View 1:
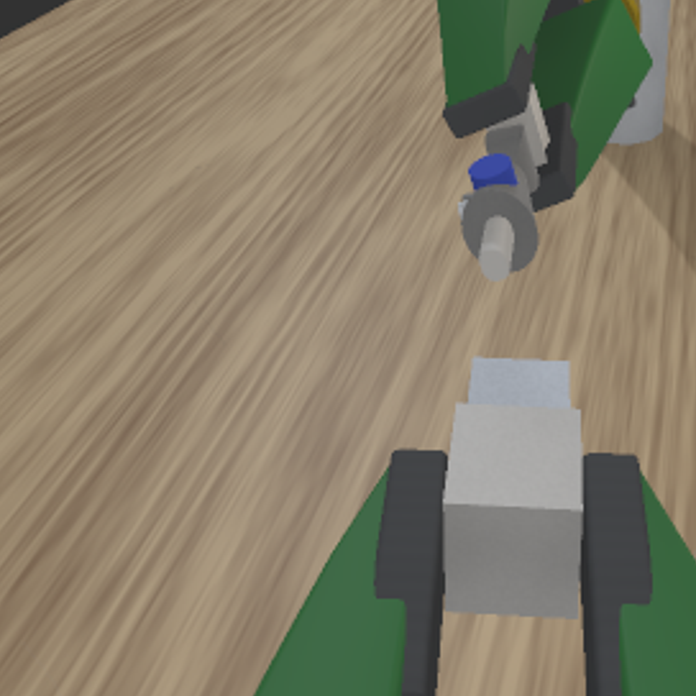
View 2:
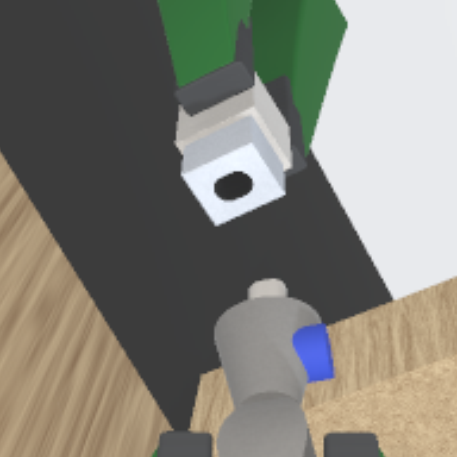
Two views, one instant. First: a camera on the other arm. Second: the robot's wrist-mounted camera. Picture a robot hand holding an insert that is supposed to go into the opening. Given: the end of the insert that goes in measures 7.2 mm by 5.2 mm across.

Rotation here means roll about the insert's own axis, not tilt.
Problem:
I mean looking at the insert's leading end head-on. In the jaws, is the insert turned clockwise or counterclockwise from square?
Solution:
Clockwise
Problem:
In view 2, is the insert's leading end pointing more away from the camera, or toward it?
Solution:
Away
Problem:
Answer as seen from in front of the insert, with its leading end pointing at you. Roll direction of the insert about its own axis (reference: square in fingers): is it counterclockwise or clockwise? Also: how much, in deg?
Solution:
13 degrees clockwise
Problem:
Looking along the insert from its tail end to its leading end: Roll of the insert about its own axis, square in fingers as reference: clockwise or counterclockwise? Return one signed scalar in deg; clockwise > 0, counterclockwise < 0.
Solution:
-13
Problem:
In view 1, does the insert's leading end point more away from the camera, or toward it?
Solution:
Toward
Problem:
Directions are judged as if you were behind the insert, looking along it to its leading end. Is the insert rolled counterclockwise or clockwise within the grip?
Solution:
Counterclockwise
